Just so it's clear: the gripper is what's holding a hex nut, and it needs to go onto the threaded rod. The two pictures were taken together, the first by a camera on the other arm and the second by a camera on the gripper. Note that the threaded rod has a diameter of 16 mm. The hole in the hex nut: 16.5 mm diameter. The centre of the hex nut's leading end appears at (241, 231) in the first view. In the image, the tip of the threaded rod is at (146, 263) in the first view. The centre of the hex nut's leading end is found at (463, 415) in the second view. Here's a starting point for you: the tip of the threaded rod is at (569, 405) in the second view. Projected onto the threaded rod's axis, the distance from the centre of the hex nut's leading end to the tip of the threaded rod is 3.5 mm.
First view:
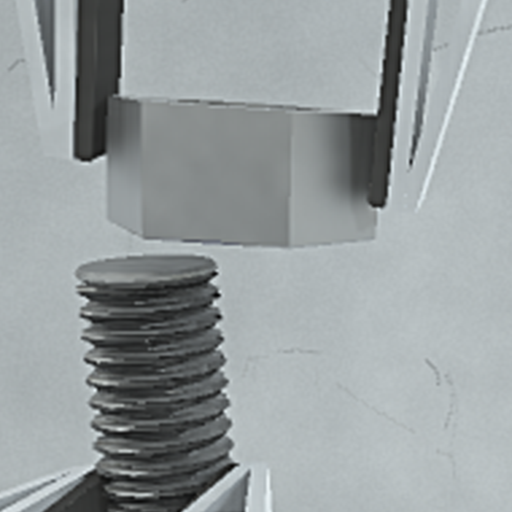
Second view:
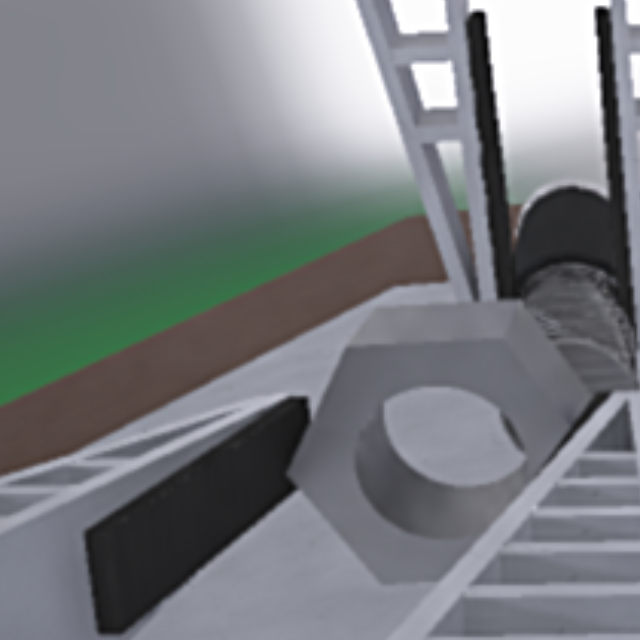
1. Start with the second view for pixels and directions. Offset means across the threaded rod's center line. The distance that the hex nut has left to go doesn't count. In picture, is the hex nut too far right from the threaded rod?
No
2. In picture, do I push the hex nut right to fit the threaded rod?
Yes
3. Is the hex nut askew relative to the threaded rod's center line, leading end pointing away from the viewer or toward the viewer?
toward
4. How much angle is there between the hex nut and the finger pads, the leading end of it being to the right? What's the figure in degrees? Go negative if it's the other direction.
-5
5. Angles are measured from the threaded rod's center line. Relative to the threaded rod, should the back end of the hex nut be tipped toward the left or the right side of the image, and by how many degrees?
Toward the right side, 5 degrees
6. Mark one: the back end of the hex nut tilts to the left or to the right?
left
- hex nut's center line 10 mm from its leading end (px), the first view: (243, 138)
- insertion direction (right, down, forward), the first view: [0.02, 0.96, 0.27]
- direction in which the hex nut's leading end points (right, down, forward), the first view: [-0.07, 0.97, 0.25]
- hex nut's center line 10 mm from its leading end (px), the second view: (447, 450)
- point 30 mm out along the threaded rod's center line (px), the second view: (566, 508)
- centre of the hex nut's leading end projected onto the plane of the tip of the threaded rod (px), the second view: (465, 405)
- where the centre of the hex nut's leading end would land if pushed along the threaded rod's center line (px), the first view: (244, 263)
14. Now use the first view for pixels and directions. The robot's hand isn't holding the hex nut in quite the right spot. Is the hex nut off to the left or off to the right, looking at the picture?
It's off to the right.
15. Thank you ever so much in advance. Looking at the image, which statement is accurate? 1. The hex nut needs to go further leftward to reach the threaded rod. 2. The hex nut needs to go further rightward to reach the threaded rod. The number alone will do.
1
